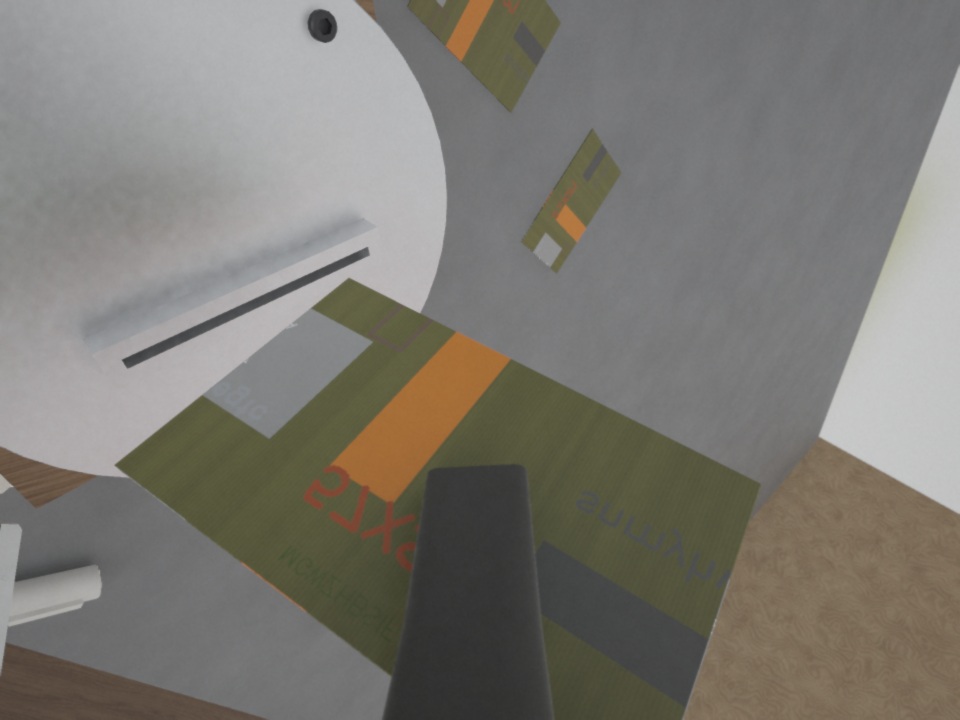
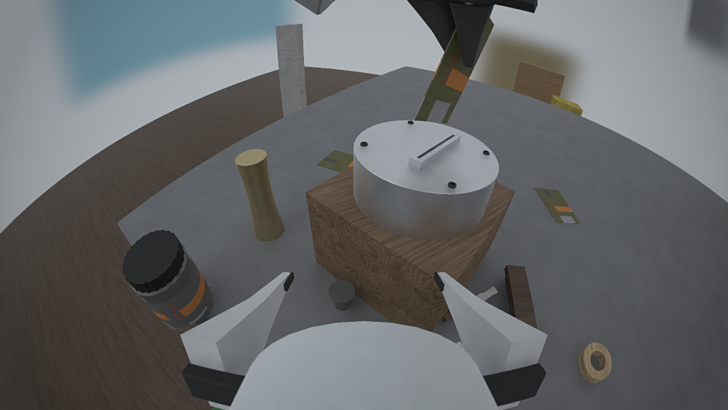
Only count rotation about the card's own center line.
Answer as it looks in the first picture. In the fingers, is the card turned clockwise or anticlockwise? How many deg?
1.6° anticlockwise
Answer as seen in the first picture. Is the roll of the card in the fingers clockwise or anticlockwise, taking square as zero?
Anticlockwise
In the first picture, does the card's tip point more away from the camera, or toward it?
Away
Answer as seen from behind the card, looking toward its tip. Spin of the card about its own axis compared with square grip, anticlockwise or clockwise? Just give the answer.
Anticlockwise
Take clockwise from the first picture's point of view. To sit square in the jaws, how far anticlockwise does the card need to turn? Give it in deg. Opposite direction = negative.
-1.6
